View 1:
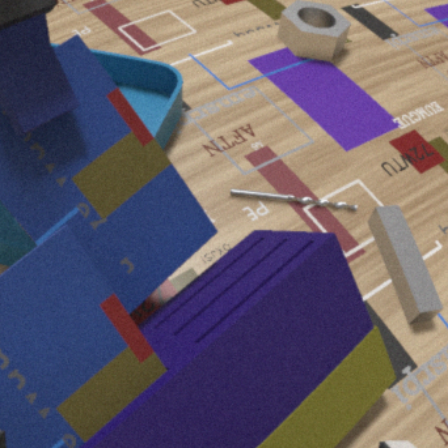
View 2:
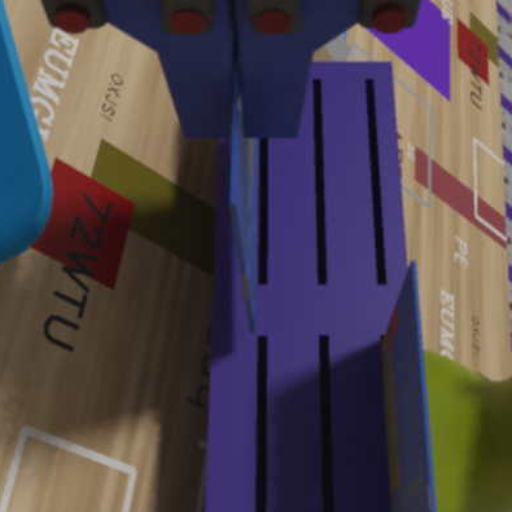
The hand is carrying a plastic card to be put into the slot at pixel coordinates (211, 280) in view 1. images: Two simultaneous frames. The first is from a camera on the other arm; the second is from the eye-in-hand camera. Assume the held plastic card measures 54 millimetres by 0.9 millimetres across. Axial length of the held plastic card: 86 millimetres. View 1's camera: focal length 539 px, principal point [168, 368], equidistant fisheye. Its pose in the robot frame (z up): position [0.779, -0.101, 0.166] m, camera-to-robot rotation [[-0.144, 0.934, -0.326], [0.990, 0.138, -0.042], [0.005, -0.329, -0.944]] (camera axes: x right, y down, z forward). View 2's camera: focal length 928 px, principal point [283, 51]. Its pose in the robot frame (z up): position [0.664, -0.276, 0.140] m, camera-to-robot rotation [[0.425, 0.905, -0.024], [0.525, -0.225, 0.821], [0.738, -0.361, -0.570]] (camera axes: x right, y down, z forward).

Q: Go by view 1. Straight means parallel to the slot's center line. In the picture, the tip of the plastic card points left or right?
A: right
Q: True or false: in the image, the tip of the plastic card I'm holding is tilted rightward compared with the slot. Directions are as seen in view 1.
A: True
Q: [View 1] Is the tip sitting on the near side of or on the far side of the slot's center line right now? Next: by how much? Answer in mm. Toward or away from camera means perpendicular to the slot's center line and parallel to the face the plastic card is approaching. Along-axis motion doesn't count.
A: 3.6 mm to the near side
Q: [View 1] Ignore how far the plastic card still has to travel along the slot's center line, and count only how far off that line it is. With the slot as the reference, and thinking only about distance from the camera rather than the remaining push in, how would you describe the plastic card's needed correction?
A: Further from the camera
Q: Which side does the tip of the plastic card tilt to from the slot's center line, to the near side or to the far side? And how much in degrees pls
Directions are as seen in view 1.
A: 1 degree to the far side
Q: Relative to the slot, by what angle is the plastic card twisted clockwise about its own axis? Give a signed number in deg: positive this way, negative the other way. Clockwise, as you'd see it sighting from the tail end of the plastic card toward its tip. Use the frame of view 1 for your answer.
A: 0
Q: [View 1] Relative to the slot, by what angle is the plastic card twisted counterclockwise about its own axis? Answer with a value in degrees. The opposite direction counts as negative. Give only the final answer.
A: 0
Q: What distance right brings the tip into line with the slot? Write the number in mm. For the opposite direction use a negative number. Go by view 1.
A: +13.7
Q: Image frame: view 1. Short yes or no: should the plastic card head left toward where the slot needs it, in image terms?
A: No
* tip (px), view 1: [165, 279]
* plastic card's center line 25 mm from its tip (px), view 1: [124, 223]
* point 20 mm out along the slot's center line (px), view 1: [184, 234]
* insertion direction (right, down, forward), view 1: [0.50, 0.73, 0.47]
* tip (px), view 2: [254, 212]
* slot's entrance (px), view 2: [263, 175]
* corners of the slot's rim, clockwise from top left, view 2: [260, 79], [268, 79], [267, 284], [257, 284]
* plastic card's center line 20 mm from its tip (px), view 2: [251, 182]
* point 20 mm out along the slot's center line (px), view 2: [262, 138]
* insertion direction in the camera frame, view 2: [0.00, 0.53, 0.85]
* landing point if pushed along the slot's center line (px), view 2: [255, 229]
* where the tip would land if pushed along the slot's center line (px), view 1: [180, 303]
